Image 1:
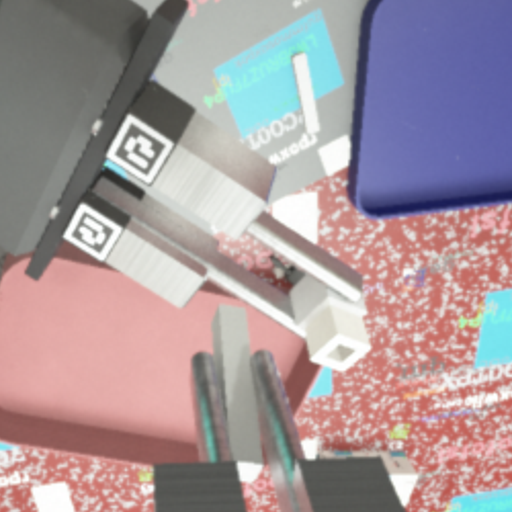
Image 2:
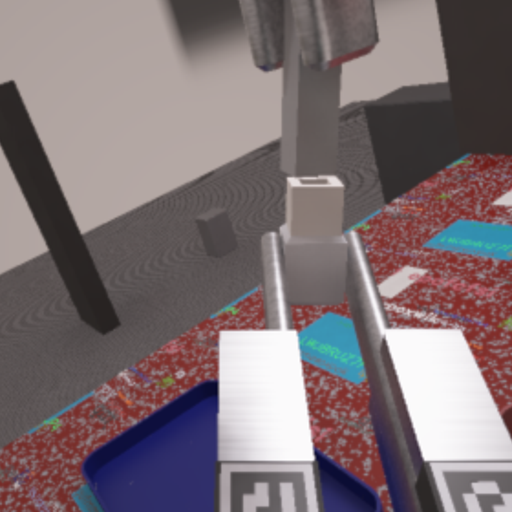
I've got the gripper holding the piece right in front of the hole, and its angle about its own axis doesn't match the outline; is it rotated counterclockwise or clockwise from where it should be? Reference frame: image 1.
It's rotated 15° counterclockwise from where it should be.

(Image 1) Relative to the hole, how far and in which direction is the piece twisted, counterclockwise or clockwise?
It's twisted 15° counterclockwise.

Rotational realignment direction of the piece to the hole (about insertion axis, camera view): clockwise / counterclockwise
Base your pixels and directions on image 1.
clockwise

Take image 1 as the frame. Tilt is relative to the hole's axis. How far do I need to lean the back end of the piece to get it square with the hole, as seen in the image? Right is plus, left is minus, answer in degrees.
2°

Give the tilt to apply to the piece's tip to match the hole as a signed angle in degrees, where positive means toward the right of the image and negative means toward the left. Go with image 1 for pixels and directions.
-2°

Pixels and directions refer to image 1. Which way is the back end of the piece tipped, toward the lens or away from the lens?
Toward the lens

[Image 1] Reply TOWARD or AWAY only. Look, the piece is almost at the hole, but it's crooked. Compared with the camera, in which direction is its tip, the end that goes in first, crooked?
AWAY

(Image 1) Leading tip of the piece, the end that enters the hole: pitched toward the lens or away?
Away

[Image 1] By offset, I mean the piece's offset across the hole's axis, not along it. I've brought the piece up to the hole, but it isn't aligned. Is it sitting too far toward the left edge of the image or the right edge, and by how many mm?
The left edge, 29.8 mm

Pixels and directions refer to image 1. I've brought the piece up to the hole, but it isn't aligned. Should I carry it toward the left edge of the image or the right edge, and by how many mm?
The right edge, 29.8 mm

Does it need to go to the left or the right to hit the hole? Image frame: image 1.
right

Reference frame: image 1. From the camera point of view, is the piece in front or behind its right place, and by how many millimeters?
In front, 41.7 mm

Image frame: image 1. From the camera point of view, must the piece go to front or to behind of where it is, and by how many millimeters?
To behind, 41.7 mm

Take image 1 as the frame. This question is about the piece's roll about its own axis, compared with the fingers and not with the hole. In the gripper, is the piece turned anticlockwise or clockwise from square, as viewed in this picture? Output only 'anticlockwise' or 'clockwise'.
clockwise

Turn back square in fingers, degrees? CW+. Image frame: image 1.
-13°

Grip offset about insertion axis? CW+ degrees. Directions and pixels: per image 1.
+13°
